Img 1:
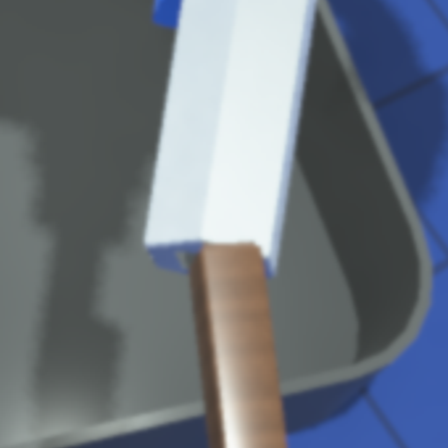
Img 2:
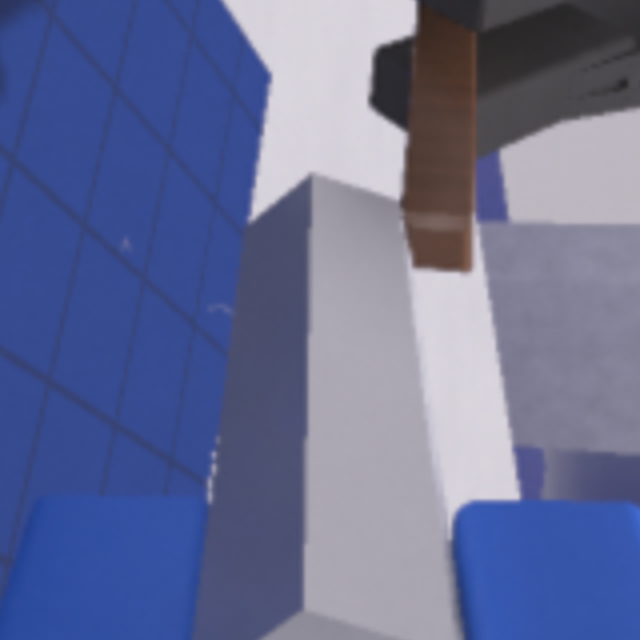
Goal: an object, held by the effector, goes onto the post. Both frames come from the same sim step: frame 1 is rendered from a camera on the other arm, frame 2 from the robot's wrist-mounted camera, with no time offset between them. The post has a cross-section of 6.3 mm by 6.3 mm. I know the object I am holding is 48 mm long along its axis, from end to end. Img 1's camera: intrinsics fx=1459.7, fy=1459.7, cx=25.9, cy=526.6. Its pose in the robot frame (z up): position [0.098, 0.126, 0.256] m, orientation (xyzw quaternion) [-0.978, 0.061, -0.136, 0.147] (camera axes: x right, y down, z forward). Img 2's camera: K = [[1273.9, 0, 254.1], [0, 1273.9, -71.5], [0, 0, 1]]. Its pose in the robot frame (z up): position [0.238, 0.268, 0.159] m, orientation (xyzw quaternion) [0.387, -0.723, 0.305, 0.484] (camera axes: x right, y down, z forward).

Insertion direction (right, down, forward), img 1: [0.09, 0.98, -0.16]
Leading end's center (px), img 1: (209, 262)
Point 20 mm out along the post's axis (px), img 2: (427, 443)
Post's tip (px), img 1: (223, 250)
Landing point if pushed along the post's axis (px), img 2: (332, 236)
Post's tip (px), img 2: (436, 250)
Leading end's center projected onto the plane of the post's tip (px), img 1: (211, 279)
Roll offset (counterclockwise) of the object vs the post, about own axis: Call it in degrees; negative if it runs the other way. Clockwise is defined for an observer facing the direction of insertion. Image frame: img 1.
-19
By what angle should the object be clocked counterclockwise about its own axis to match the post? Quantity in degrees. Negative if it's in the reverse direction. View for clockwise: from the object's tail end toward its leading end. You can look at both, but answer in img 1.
19
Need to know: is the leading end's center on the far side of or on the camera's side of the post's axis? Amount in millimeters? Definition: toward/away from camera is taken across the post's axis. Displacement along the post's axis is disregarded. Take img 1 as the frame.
8.7 mm to the far side
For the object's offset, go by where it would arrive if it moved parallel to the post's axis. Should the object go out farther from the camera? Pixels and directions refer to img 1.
No
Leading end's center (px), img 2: (330, 251)
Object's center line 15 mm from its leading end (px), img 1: (230, 128)
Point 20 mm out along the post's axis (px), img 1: (201, 66)
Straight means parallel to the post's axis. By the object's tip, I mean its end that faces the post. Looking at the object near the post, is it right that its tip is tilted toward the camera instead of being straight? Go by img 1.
No
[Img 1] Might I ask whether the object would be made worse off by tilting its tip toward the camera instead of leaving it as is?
No
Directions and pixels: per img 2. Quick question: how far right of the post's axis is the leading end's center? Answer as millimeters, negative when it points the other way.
-8.9
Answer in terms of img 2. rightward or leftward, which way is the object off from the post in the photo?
leftward
